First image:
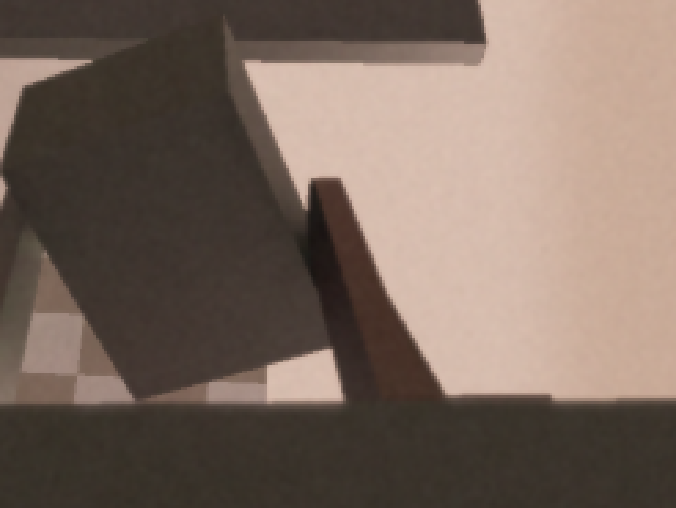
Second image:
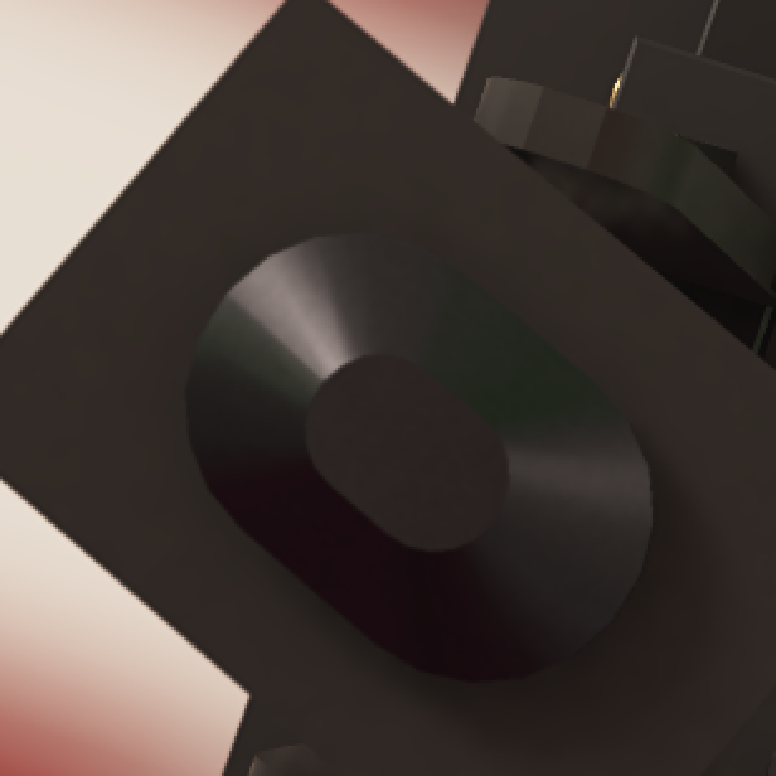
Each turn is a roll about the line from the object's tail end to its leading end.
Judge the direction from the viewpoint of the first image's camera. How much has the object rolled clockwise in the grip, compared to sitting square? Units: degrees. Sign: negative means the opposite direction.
-21

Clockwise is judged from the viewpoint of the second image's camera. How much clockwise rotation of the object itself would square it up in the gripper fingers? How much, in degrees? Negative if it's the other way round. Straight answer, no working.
-21

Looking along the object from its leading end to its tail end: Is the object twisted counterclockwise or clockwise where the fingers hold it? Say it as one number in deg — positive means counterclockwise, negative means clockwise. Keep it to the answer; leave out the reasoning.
-21

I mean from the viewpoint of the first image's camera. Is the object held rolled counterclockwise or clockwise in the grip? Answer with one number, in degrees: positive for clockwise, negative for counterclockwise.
-21
